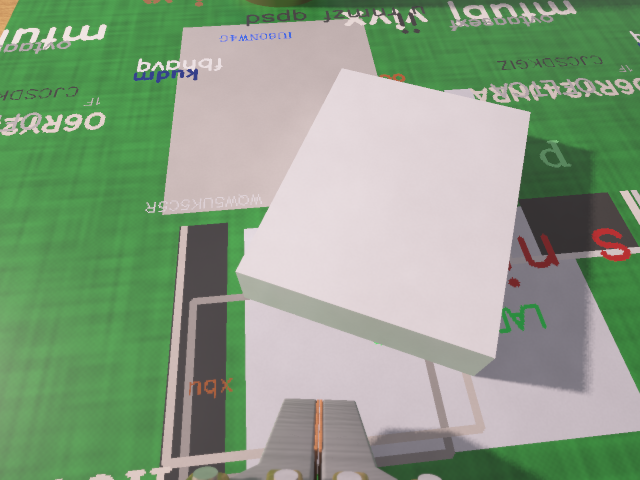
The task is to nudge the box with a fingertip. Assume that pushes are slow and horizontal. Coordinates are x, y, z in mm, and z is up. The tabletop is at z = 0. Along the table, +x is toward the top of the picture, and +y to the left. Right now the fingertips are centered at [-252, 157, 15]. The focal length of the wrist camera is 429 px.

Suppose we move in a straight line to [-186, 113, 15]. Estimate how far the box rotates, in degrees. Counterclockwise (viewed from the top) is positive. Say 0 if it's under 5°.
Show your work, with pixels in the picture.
The push goes from [318, 428] to [435, 241].
In the picture, it goes mostly up.
The center of mass is at [397, 198]. Projected to the push's height, it's at [399, 192].
The push's line passes right of the center of mass.
Pushing up, right of the center of mass, turns it counterclockwise.
Answer: 21

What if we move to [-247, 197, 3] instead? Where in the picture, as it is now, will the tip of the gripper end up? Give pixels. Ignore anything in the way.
[196, 416]
